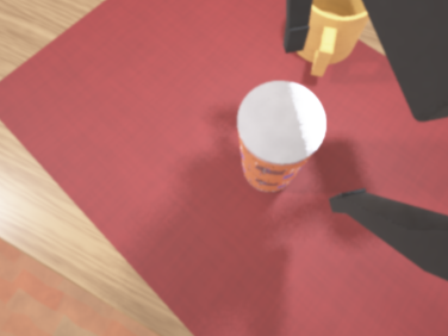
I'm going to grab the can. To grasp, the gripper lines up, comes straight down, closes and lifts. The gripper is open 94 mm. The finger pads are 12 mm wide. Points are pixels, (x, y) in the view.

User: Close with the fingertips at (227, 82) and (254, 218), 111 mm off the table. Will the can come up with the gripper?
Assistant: No
